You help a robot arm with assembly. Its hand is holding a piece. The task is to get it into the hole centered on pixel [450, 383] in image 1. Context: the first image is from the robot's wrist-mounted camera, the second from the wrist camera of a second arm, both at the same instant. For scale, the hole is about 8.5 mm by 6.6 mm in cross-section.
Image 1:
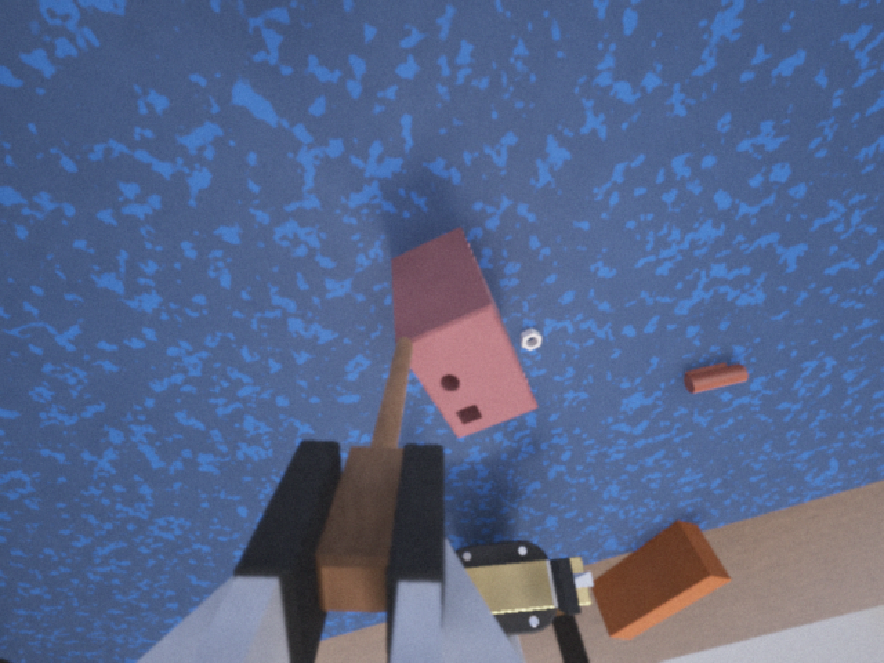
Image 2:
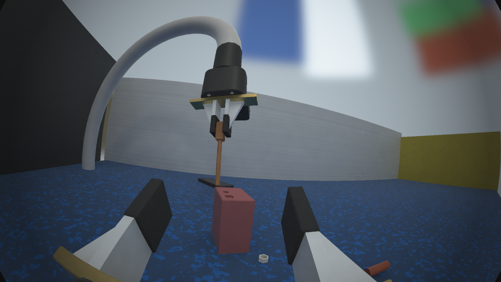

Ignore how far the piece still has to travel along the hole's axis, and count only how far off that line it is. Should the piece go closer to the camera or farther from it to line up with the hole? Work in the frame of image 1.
Farther
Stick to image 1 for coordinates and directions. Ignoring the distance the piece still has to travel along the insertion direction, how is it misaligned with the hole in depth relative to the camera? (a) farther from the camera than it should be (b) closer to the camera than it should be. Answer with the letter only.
b
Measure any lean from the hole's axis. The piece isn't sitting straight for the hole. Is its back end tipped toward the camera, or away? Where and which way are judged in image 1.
Toward
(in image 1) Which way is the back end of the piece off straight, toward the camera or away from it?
Toward the camera, by 16°.
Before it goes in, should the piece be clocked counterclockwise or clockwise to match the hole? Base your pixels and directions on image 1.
counterclockwise
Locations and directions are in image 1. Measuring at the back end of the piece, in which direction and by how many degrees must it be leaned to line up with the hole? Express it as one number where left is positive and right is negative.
-5°
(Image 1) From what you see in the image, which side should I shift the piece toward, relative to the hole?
The right
